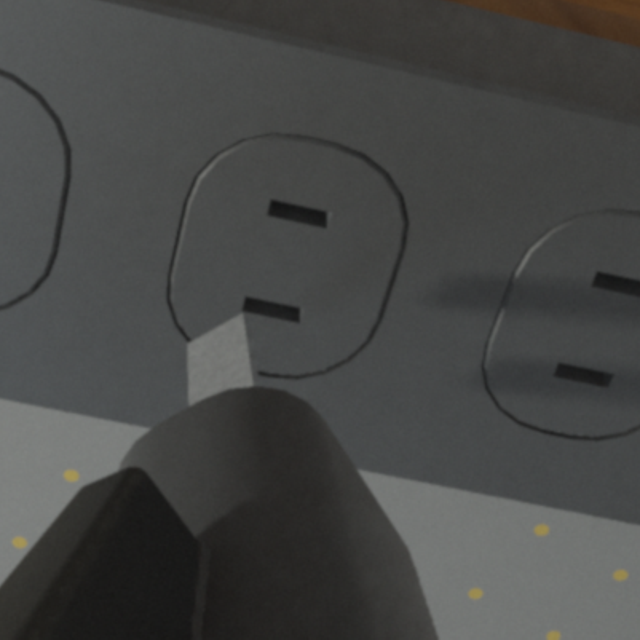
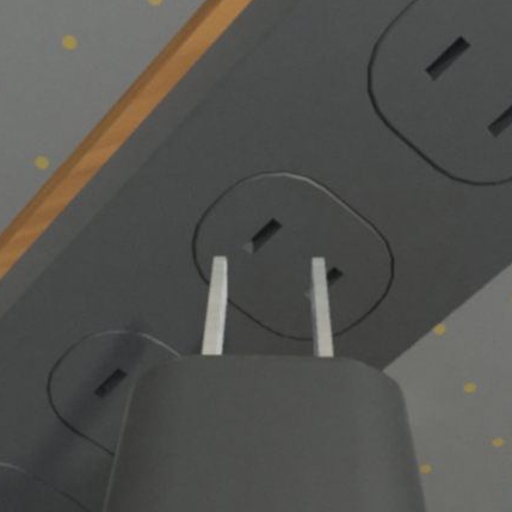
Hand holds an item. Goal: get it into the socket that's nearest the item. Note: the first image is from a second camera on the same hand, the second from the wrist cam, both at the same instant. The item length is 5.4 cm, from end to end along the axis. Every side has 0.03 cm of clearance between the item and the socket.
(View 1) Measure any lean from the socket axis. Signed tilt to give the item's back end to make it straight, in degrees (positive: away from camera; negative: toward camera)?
+4°
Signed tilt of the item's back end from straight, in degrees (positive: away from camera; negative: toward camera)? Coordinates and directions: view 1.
-4°
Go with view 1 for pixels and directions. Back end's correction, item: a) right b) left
b
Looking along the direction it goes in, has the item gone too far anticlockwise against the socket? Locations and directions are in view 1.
Yes
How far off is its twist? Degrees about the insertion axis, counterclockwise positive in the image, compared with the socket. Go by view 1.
+42
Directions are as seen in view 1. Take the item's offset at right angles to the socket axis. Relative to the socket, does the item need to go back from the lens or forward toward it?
Forward toward the lens, 6.4 mm.
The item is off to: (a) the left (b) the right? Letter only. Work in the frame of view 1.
a
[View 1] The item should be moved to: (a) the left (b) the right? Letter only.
b
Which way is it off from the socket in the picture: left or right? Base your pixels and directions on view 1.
Left
